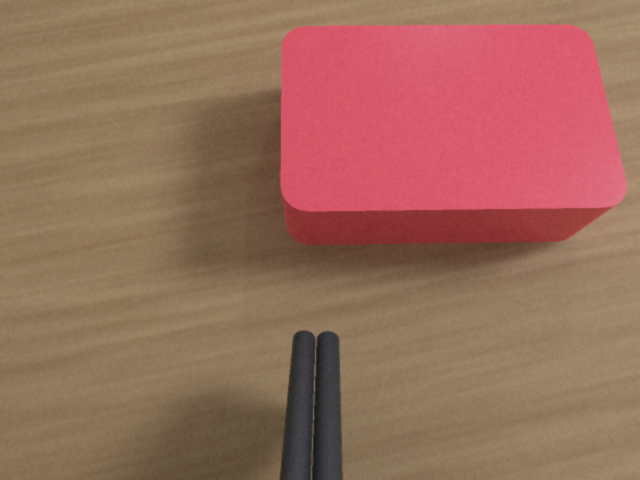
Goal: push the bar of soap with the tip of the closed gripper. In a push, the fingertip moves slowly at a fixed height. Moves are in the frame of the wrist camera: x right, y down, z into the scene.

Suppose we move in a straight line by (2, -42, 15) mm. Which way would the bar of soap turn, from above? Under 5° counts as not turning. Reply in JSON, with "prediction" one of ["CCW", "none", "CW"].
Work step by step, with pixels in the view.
The push goes from (315, 367) to (323, 182).
In the view, it goes mostly up.
The center of mass is at (435, 136). Projected to the push's height, it's at (436, 132).
The push's line passes left of the center of mass.
Pushing up, left of the center of mass, turns it clockwise.
Answer: {"prediction": "CW"}
